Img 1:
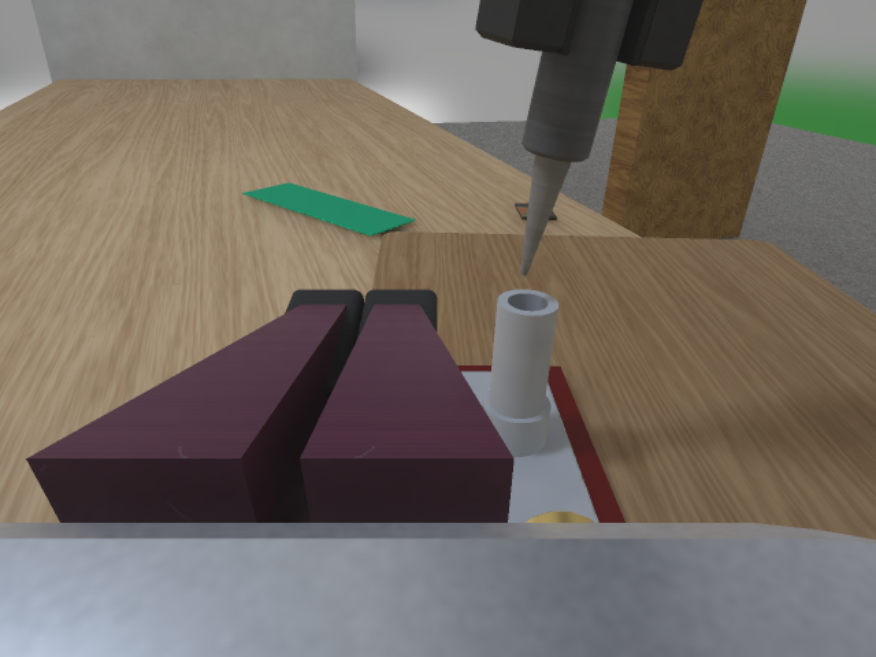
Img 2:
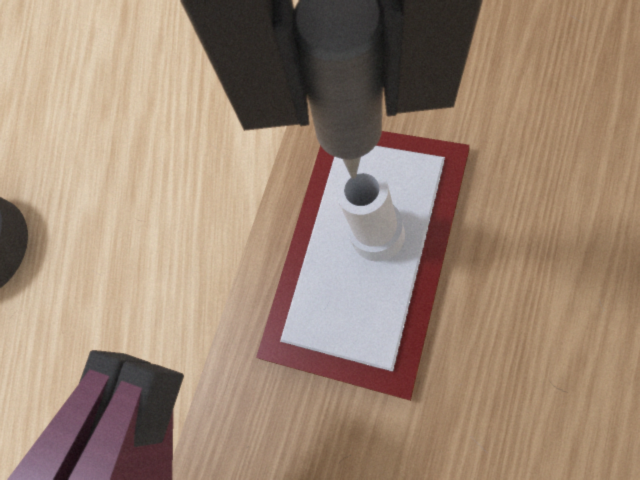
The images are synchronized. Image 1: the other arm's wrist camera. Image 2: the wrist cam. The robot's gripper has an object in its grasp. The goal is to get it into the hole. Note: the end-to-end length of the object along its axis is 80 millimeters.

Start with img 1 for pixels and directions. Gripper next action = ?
Tilt the object's back end 7° left, pivoting on its tip. Move the object 2.0 mm right. Then slide it straight in.
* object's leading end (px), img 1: (523, 274)
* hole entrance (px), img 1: (527, 301)
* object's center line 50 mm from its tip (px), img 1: (573, 77)
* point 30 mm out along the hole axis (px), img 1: (540, 194)
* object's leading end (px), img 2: (353, 175)
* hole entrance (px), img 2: (361, 189)
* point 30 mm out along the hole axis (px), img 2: (346, 146)
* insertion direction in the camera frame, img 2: [0.20, 0.31, 0.93]
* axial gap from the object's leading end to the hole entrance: 7.8 mm
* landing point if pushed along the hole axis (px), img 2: (357, 185)
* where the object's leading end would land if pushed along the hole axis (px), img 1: (520, 300)
